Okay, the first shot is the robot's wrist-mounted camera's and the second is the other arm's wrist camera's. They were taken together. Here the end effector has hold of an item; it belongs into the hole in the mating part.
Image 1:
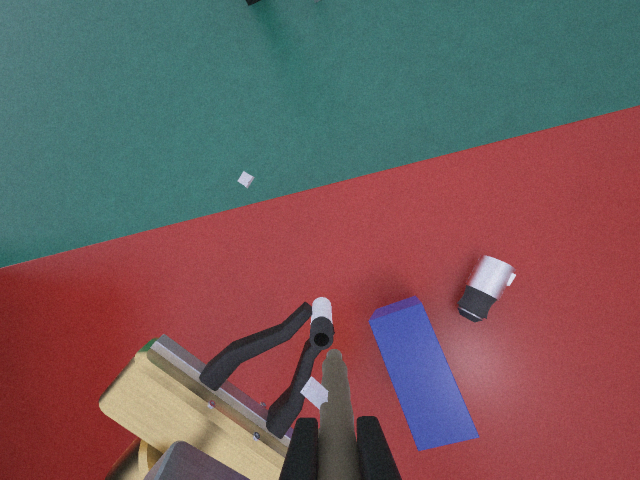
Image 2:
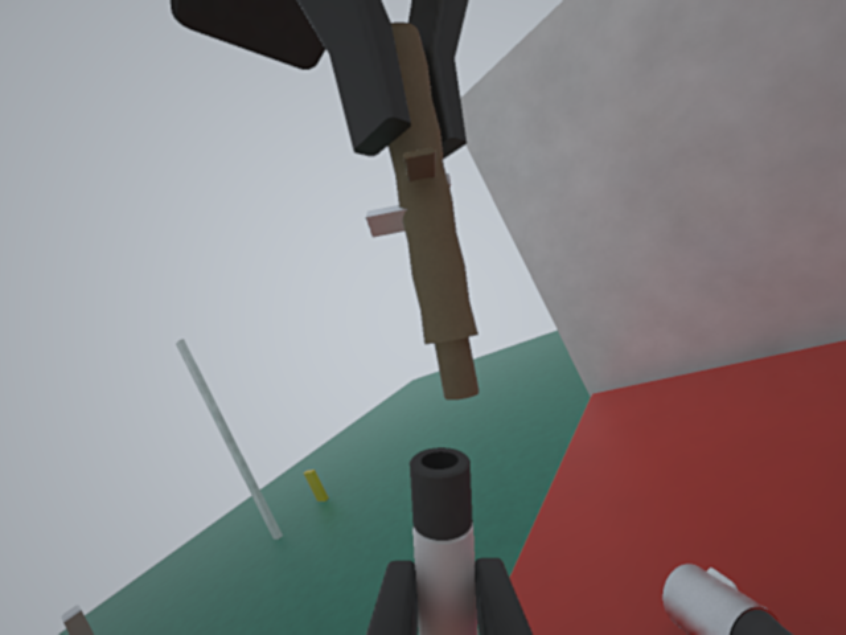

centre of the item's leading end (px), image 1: [334, 356]
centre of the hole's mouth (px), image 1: [321, 339]
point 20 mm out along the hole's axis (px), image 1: [321, 364]
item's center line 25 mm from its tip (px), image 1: [335, 385]
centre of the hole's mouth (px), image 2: [439, 460]
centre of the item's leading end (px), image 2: [462, 395]
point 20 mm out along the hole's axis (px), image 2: [434, 365]
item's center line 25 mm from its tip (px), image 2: [440, 280]
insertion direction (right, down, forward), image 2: [0.05, 0.99, 0.09]
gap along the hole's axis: 12.4 mm
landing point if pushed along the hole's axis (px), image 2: [464, 452]
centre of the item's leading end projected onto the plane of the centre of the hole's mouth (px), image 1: [333, 341]
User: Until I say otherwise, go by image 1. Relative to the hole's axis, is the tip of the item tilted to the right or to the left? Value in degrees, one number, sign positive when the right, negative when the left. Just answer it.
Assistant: +1
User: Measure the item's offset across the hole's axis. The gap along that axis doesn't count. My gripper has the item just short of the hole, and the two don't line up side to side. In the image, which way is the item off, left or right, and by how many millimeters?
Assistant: Right, 6.1 mm
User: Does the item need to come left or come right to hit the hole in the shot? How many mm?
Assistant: Left, 6.1 mm
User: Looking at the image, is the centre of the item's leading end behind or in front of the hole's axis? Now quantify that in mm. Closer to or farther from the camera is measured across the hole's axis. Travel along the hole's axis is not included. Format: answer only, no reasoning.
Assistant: 1.4 mm behind
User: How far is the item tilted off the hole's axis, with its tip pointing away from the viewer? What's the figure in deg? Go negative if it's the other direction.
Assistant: +10
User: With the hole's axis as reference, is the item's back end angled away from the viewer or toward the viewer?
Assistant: toward
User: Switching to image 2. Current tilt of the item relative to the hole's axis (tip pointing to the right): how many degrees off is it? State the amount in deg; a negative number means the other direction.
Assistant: +8
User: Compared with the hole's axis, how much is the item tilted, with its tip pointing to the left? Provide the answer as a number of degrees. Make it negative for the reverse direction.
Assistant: -8
